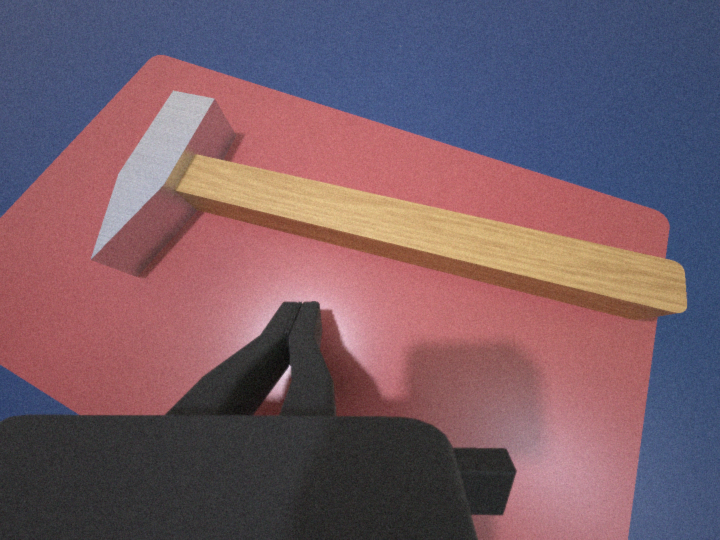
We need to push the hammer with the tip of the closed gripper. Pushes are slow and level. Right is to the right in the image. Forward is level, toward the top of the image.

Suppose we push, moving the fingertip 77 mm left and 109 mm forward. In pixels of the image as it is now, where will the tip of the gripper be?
(191, 142)

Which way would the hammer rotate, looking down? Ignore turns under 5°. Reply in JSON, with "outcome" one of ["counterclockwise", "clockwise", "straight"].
{"outcome": "counterclockwise"}

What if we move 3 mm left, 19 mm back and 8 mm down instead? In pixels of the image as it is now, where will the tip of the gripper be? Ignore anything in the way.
(298, 358)

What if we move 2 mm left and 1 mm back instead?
(298, 318)
